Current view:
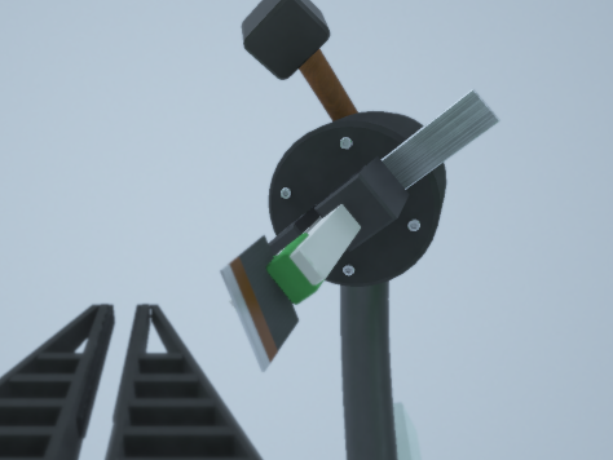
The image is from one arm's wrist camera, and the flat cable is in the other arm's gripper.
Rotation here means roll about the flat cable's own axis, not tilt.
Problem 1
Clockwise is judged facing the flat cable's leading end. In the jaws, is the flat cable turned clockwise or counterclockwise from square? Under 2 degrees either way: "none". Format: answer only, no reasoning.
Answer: Clockwise

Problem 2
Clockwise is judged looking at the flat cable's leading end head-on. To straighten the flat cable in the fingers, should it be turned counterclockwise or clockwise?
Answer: Counterclockwise
